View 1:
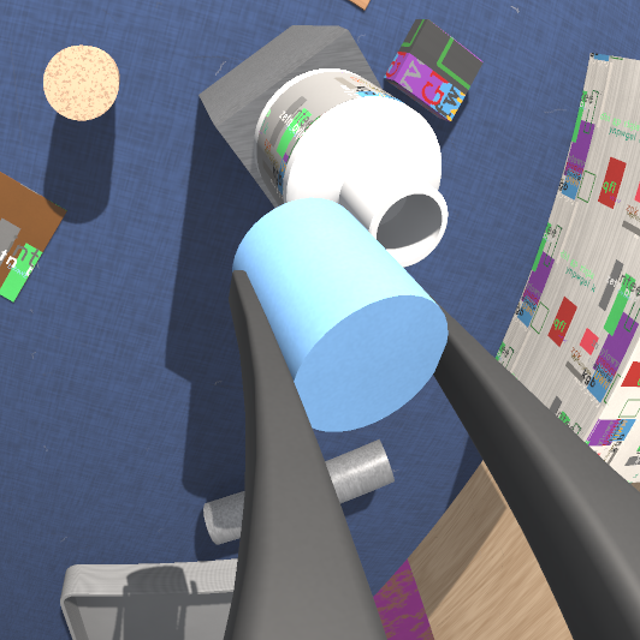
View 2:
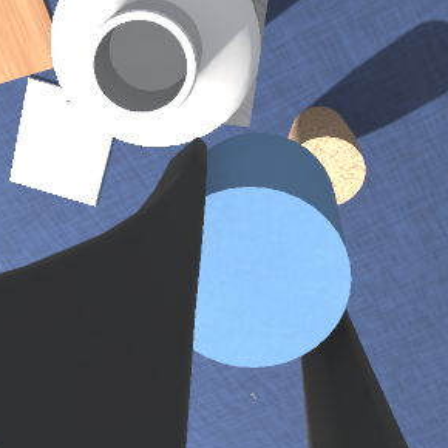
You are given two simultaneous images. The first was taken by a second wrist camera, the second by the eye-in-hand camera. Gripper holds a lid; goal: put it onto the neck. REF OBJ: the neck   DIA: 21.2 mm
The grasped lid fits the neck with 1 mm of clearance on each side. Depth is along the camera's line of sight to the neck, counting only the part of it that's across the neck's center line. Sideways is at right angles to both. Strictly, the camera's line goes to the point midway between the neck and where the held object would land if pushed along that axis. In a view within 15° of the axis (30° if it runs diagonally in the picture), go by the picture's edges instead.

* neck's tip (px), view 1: (410, 228)
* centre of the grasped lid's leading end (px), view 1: (298, 261)
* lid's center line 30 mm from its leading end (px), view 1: (368, 362)
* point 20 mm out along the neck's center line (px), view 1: (453, 277)
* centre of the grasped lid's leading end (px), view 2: (258, 207)
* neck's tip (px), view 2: (140, 66)
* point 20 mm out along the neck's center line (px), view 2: (124, 91)
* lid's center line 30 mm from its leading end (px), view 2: (251, 276)
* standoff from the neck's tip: 11.4 mm
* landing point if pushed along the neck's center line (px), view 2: (257, 184)
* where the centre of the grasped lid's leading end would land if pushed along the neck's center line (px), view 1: (281, 232)

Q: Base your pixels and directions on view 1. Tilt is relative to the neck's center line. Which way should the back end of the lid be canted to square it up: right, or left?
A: It should be canted left.

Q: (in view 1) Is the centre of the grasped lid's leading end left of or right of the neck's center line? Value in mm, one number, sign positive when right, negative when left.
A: -22.7

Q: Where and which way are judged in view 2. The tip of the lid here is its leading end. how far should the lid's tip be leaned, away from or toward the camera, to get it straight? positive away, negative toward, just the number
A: -3°
